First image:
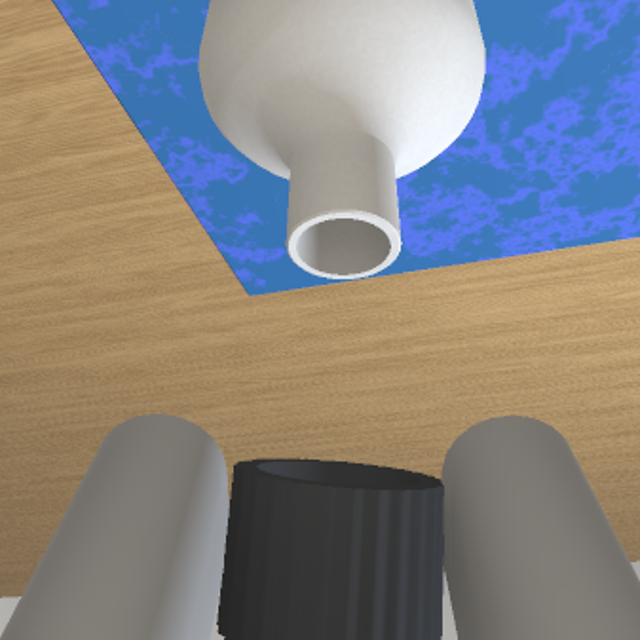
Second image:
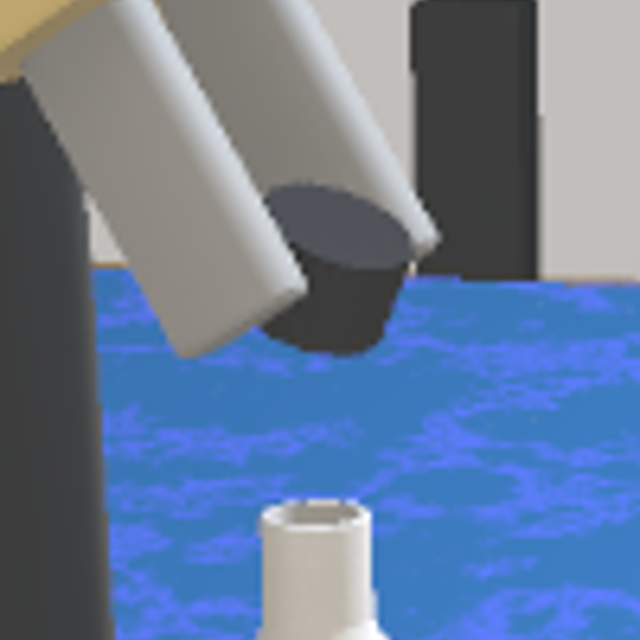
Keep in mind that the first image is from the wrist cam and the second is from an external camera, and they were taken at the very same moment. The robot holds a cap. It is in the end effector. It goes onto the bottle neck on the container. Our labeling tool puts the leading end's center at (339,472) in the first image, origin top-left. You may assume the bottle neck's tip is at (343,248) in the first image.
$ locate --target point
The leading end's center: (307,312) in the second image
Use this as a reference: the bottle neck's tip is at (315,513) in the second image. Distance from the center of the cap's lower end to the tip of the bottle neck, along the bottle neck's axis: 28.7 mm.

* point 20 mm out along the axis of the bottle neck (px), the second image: (311,373)
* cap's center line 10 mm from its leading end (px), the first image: (331,581)
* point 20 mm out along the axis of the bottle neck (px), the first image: (345,392)
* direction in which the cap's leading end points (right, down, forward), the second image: [-0.37, 0.84, 0.41]
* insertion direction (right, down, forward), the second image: [0.00, 0.98, 0.19]

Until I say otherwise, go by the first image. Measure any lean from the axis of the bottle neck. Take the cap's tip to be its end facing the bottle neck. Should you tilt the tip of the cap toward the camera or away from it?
away

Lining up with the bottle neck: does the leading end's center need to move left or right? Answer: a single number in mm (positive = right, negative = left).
1

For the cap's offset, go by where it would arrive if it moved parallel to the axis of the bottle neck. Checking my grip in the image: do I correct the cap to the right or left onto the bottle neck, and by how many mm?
Right, 1 mm
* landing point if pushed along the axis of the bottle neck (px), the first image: (337,248)
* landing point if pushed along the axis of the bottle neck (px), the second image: (312,515)

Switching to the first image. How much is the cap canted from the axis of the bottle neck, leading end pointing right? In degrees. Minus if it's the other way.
5
